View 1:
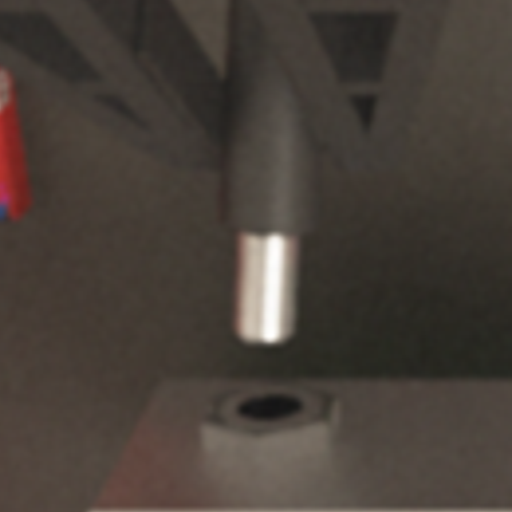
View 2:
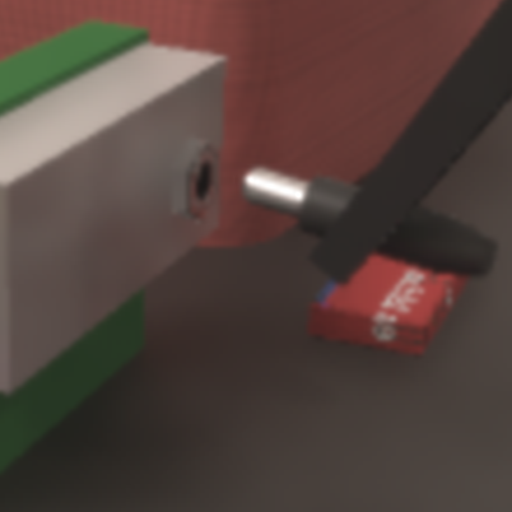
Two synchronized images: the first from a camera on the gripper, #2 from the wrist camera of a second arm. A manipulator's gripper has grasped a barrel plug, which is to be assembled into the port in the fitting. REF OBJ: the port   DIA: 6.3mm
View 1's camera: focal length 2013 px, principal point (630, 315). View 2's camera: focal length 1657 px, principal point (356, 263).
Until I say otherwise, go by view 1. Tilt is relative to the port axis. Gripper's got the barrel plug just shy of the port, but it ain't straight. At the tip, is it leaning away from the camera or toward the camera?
Toward
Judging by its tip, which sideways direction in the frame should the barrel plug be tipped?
Right
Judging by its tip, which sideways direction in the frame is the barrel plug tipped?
Left
